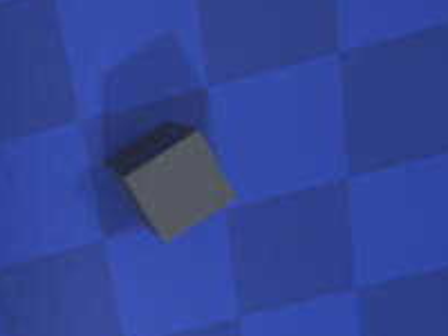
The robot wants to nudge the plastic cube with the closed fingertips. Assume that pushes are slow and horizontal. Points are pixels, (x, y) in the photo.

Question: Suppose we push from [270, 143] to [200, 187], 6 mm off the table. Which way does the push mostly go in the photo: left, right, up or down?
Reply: left

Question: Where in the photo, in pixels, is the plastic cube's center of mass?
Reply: [165, 179]

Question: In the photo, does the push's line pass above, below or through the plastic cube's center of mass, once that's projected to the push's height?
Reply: Below it

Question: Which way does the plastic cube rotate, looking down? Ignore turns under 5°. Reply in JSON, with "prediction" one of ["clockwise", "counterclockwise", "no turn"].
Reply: {"prediction": "clockwise"}
